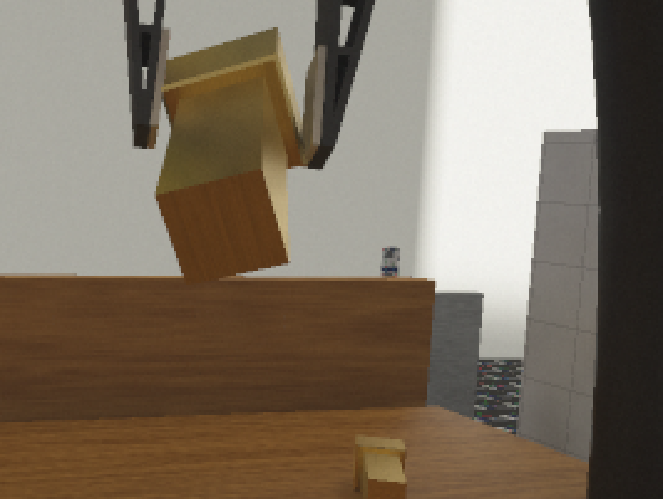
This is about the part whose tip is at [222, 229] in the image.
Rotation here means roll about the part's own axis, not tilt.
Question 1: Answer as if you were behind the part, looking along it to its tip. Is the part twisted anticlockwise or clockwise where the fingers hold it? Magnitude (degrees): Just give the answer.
clockwise, 25 degrees
